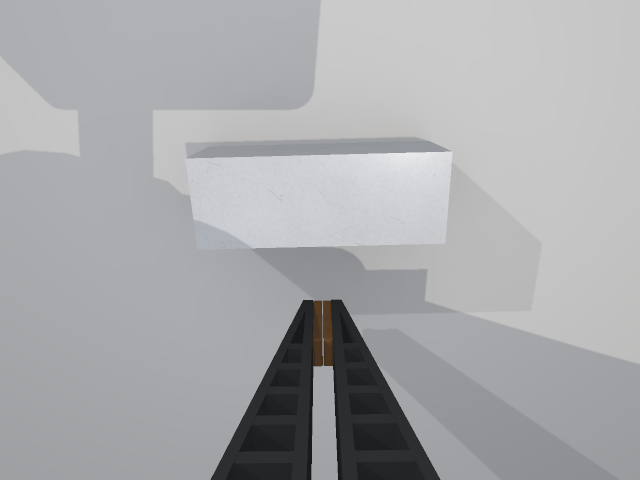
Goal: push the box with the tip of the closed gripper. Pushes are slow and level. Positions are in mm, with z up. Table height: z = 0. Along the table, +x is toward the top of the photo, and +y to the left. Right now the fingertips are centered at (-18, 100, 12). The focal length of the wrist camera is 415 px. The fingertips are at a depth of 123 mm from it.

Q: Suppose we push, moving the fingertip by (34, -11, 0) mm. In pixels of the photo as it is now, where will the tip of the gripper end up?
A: (365, 201)

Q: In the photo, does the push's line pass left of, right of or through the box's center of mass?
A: Right of it

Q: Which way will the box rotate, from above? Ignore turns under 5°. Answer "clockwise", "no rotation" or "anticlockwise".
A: anticlockwise

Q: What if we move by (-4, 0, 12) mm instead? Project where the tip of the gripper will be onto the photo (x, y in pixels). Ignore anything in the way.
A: (322, 345)
